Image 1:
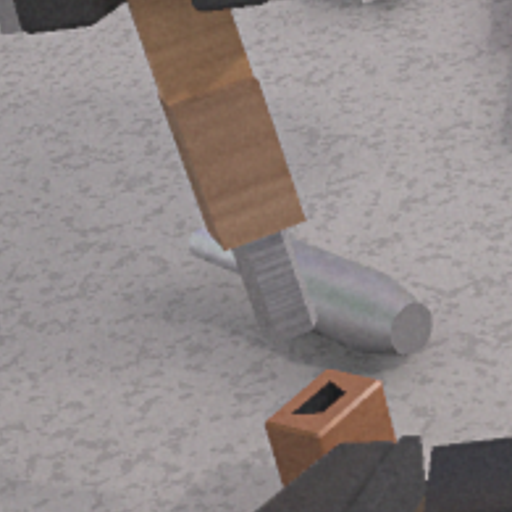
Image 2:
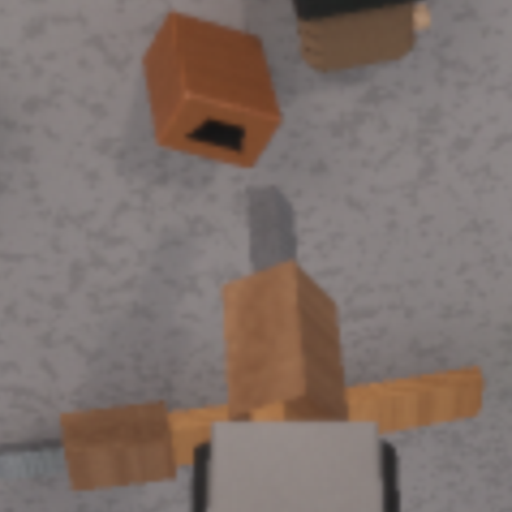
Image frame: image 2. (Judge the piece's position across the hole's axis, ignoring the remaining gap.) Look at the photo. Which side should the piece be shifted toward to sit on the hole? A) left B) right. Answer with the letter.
A

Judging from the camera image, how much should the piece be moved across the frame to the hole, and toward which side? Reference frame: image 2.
4 mm toward the left

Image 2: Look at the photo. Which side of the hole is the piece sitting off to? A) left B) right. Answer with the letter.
B

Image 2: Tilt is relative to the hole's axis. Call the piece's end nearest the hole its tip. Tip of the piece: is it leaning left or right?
Right.

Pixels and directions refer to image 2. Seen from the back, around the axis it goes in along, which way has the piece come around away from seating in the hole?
Clockwise

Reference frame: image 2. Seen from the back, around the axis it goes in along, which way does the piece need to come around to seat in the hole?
Counterclockwise

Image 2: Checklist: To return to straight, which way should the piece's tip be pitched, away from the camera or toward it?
The tip should be pitched 5° away from the camera.

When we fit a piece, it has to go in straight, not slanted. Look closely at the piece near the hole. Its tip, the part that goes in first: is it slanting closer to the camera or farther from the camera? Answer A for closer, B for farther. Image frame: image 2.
A

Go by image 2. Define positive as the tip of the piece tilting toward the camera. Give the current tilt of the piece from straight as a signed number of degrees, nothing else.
5
